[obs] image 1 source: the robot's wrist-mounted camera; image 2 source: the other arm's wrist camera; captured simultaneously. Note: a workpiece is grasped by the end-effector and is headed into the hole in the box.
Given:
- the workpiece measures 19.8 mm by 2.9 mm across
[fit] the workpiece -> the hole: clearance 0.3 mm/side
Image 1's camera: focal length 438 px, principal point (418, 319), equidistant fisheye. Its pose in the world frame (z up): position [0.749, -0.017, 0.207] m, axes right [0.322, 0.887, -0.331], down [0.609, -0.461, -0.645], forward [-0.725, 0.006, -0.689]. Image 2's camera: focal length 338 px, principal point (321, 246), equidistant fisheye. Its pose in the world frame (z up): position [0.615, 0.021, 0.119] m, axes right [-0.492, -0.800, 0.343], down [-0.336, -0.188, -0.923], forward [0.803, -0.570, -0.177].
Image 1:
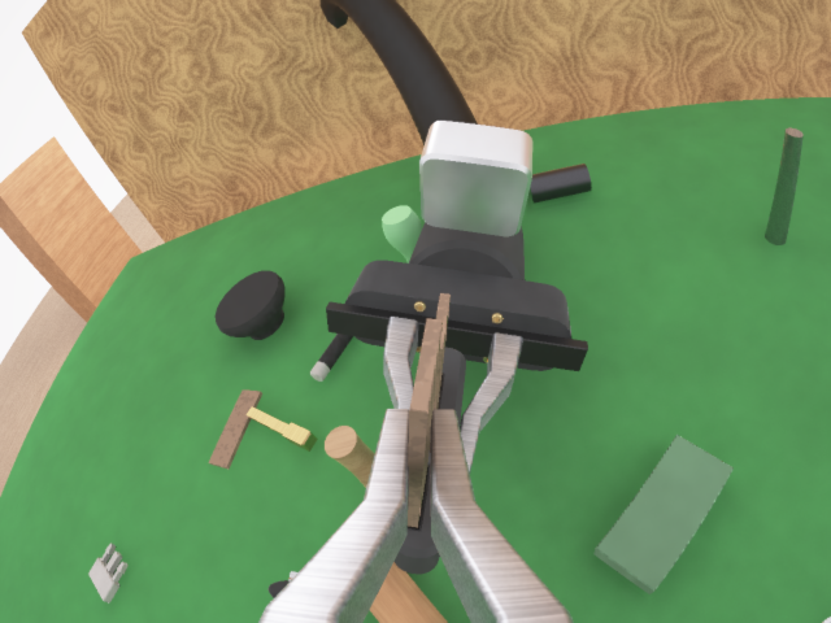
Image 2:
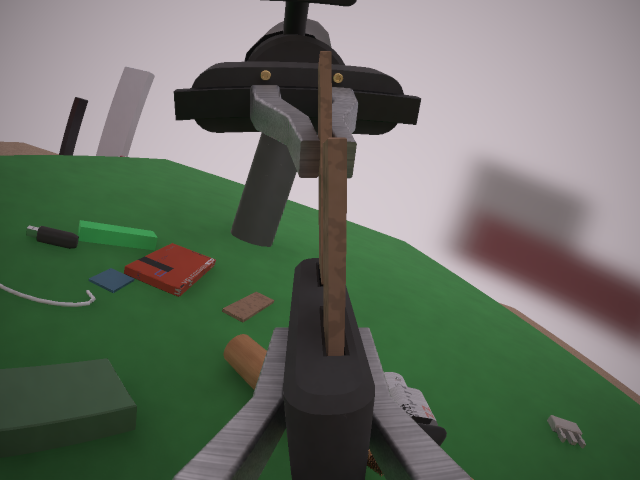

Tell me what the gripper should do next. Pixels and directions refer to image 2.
It's lined up and straight, so push it straight in.
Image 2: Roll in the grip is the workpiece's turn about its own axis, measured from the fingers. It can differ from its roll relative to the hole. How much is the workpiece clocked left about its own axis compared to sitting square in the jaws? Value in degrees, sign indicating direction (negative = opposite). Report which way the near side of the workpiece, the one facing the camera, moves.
8
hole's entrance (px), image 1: (418, 495)
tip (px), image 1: (417, 494)
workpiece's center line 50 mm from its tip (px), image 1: (424, 402)
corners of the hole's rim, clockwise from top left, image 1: (417, 463), (429, 464), (419, 529), (406, 527)
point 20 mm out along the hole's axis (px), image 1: (420, 467)
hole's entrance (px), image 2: (324, 273)
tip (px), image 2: (324, 272)
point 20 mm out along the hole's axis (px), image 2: (324, 207)
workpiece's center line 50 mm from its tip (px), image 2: (324, 103)
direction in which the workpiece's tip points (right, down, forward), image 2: [0.01, 0.97, 0.26]
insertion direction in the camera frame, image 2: [0.01, 0.97, 0.26]
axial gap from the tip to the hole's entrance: 0 mm
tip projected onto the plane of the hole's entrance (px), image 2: (324, 273)
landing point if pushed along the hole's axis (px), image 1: (417, 495)
